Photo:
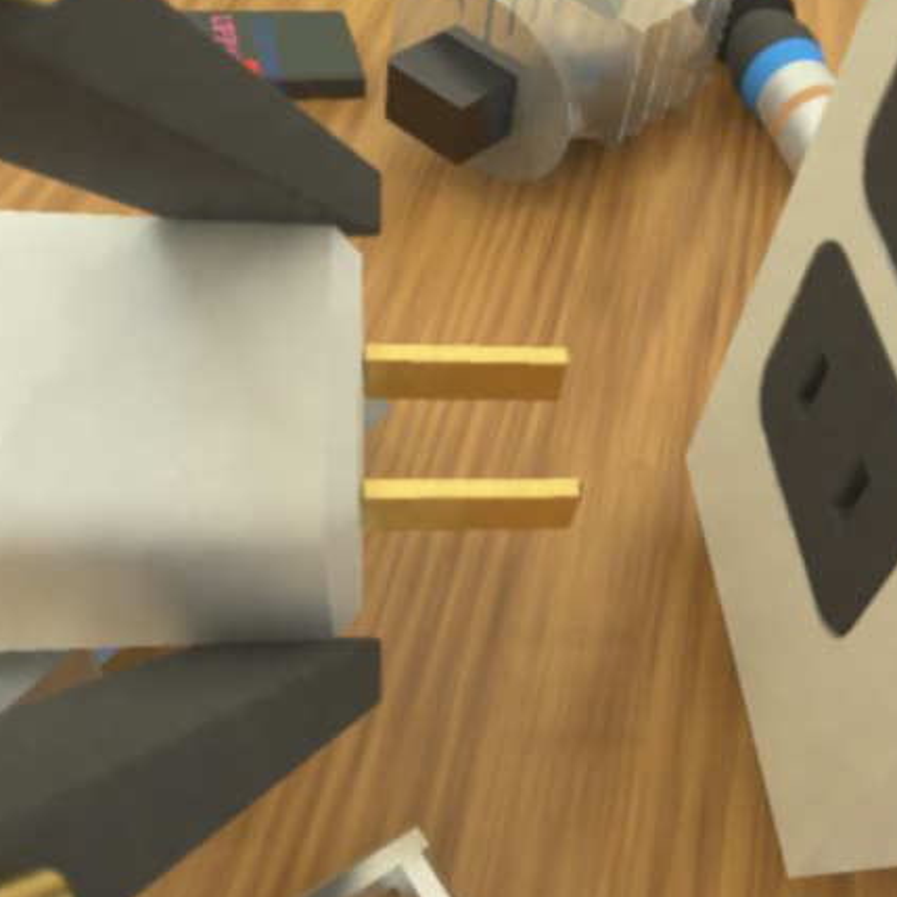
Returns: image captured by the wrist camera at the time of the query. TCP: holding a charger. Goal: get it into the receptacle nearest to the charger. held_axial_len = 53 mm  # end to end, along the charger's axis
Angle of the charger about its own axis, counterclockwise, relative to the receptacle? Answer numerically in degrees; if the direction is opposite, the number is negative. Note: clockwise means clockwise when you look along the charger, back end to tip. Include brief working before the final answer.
Across its tip, its midline runs from (564, 368) to (577, 512)
Matched to the receptacle, that would run from (563, 376) to (579, 505)
So it's rolled about 9° clockwise
So: -9
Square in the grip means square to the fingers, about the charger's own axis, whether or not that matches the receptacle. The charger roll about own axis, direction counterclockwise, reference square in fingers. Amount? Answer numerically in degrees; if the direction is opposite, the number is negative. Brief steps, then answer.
Across its tip, its midline runs from (564, 368) to (577, 512)
Square in the fingers, that would run from (571, 355) to (570, 521)
So it's rolled about 30° counterclockwise
So: +30
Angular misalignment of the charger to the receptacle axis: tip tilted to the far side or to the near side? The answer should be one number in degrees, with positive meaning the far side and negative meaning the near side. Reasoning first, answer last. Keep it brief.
Tip at (571, 438)
30 mm back along its center line: (200, 436)
If it were straight, that would be at (198, 437)
The difference has a component of 2.0 px to the far side
At about 1.41 px/mm, that's 2.0 / 1.41 = 1.4 mm
Its back end leans asin(1.4 / 30) = 3° that way, so its tip points to the near side
So: -3
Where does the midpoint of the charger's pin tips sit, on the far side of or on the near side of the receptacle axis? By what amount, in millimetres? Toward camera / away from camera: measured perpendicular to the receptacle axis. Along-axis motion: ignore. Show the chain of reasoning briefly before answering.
Tip at (571, 438), receptacle at (829, 437)
Gap along the axis ≈ 24.0 mm
Pushed straight in, it lands at (829, 438)
Its miss has a component of 0.3 px to the far side
Scale that way ≈ 4.79 px/mm
Offset = 0.3 / 4.79 = 0.1 mm
So: 0.1 mm to the far side
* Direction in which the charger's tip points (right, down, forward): [0.98, 0.00, 0.21]
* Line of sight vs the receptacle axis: 65 deg
